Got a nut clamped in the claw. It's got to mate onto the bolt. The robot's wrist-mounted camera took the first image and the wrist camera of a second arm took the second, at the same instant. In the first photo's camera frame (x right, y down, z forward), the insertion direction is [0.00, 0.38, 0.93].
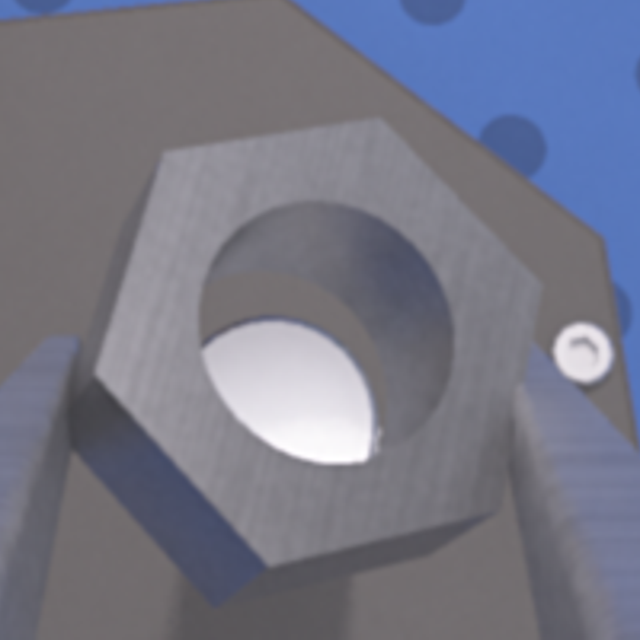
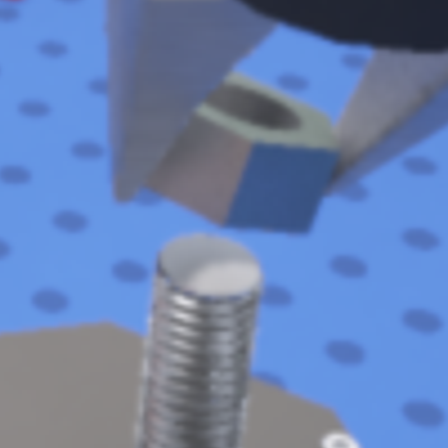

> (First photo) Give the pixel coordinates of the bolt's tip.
[271, 422]
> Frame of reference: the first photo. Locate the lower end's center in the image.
[270, 388]
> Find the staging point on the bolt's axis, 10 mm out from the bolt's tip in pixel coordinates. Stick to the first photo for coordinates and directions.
[270, 404]
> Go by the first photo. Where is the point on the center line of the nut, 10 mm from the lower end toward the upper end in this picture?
[312, 344]
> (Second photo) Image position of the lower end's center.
[216, 189]
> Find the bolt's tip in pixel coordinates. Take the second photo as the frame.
[209, 262]
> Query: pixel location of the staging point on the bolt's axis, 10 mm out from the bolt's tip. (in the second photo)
[216, 206]
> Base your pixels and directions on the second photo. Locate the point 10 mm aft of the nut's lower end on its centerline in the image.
[238, 127]
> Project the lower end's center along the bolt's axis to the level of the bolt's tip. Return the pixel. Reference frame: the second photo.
[208, 259]
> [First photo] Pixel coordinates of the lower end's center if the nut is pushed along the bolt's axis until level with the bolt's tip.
[272, 411]
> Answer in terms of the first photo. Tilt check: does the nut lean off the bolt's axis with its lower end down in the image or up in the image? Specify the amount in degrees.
Down, 8°
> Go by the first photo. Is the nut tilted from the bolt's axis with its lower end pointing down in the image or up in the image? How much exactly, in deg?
Down, 8°
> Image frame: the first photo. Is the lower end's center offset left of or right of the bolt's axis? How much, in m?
0.0000 m
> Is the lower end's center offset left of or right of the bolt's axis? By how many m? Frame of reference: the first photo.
0.0000 m
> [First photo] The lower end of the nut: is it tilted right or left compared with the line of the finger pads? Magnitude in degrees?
Left, 15°
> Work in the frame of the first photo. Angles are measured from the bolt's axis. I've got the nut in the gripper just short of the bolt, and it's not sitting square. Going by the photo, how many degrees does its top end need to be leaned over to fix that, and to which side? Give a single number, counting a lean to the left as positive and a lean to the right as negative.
15°
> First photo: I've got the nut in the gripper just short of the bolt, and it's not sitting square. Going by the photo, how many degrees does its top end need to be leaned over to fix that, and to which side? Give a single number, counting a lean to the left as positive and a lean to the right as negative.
15°
